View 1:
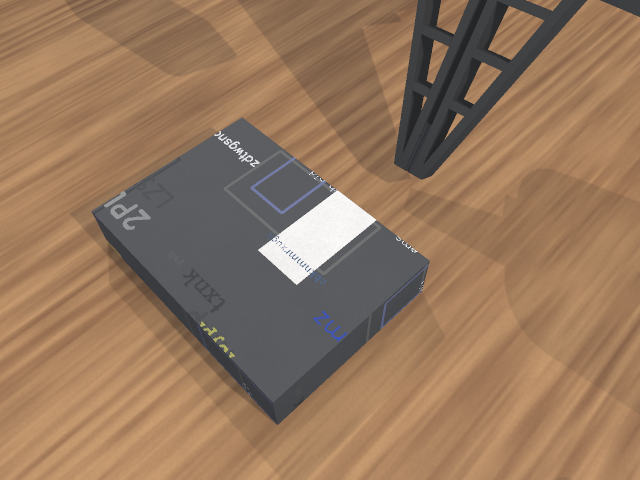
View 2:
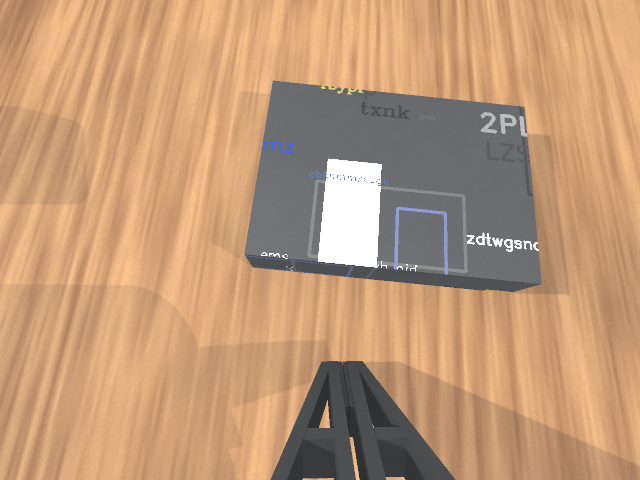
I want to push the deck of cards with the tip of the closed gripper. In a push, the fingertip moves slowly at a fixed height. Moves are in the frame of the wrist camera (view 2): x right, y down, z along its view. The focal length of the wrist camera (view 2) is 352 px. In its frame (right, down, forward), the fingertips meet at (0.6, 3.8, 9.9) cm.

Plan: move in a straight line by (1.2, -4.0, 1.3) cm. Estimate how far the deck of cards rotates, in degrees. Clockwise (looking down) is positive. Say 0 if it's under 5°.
0

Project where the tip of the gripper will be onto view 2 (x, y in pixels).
(377, 235)

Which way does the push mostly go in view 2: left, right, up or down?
up

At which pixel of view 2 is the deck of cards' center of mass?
(390, 186)

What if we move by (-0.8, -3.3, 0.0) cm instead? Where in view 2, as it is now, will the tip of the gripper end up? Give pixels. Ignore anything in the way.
(314, 256)

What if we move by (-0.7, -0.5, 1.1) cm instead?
(318, 345)

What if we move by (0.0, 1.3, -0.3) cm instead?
(342, 427)

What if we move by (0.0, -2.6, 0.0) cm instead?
(341, 283)
